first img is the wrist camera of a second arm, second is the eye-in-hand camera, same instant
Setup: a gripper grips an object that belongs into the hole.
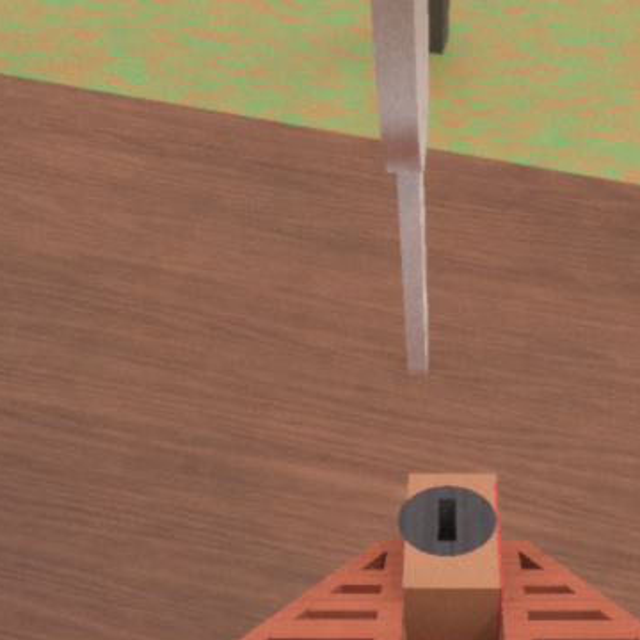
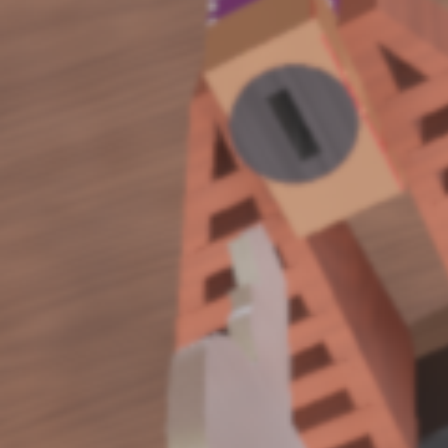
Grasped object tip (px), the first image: [419, 368]
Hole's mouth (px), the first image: [447, 519]
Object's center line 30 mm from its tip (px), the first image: [407, 100]
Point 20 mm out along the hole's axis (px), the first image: [446, 404]
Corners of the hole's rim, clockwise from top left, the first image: [438, 498], [456, 498], [456, 541], [437, 541]
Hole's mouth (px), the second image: [294, 125]
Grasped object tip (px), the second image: [256, 238]
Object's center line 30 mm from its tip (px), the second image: [260, 438]
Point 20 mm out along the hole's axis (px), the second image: [295, 218]
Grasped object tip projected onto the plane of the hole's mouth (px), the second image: [259, 125]
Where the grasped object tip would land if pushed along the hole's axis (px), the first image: [424, 511]
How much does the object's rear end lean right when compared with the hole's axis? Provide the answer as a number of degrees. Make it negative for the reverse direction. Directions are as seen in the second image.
+1
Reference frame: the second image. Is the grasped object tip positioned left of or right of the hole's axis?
Left
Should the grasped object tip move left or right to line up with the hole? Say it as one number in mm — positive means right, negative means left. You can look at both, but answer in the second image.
+3.7
